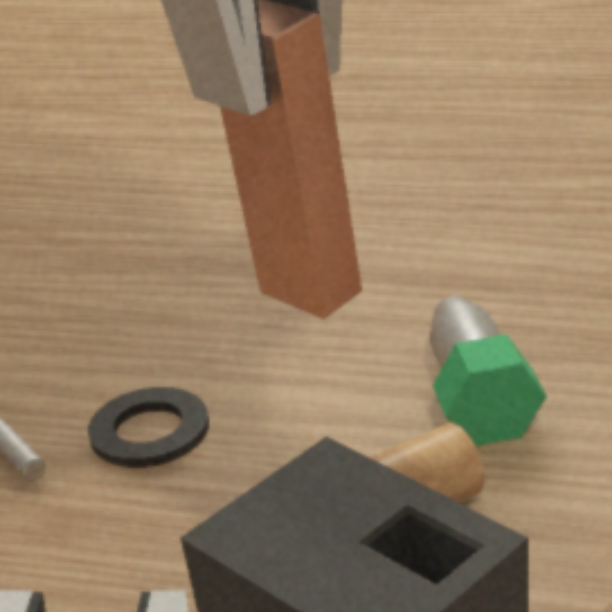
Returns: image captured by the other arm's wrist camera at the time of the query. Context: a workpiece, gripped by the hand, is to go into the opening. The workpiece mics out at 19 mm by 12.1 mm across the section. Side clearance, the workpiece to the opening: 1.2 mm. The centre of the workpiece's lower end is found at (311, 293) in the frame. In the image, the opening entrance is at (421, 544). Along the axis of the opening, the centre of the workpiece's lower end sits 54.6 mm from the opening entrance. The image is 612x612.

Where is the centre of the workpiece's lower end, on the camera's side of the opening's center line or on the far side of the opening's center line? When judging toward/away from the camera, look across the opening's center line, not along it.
far side

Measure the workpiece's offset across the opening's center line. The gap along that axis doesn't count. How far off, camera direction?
22 mm too far from the camera.

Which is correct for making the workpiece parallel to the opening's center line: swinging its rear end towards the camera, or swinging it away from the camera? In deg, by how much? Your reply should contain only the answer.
away, 3°

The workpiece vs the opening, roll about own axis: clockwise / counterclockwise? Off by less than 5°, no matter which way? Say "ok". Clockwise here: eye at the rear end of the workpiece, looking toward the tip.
ok

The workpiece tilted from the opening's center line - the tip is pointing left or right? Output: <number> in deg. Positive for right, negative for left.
3
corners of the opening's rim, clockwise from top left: (365, 541), (407, 509), (478, 546), (436, 580)
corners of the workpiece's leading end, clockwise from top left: (263, 294), (299, 269), (359, 293), (323, 319)
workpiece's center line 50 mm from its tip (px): (269, 69)
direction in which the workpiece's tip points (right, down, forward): [0.13, 0.71, 0.69]
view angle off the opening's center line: 49°
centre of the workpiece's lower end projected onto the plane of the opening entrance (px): (335, 492)
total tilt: 4°
